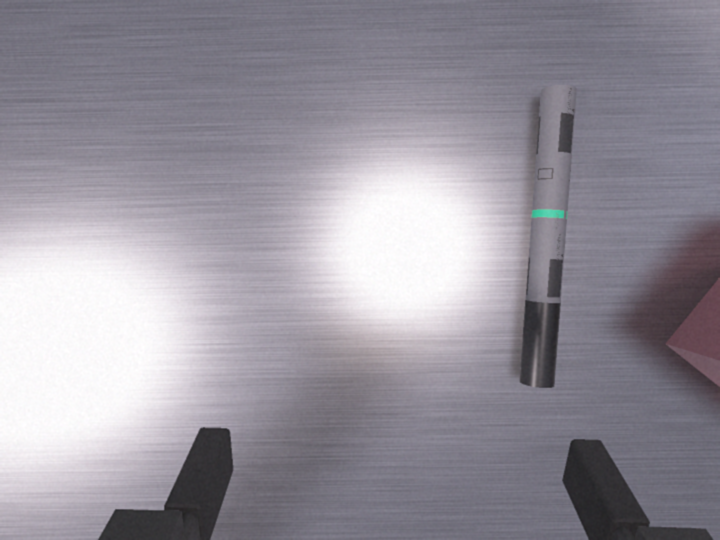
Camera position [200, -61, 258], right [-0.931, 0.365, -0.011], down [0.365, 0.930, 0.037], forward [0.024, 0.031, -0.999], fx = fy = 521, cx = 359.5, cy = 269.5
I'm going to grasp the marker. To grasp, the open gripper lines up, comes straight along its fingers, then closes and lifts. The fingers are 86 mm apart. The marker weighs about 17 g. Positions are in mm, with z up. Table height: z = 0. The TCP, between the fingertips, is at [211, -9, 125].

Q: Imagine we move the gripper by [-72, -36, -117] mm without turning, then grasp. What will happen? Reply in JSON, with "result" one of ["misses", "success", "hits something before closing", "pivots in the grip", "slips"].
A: {"result": "success"}

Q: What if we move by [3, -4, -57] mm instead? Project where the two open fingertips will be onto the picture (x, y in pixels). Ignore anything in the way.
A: [260, 383] and [494, 390]

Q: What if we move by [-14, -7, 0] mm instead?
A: [272, 407] and [606, 417]

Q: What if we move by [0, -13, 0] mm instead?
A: [212, 401] and [547, 412]

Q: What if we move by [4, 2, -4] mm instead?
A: [225, 455] and [549, 466]

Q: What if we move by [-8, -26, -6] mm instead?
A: [229, 339] and [550, 349]

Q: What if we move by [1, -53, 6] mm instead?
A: [141, 260] and [493, 270]

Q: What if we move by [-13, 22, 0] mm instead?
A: [312, 510] and [644, 521]

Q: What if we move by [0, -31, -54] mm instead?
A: [239, 313] and [477, 320]
